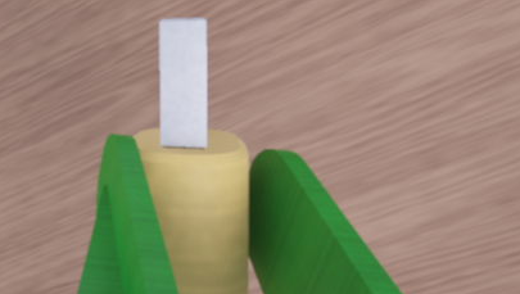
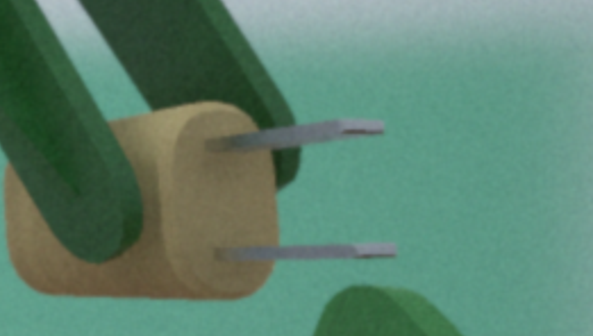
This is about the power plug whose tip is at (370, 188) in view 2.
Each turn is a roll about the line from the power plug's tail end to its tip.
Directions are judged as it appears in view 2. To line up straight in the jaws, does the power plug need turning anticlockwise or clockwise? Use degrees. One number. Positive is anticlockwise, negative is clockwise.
17

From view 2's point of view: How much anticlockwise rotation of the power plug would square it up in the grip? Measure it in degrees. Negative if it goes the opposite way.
17

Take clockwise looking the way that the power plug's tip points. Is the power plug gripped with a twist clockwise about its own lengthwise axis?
no
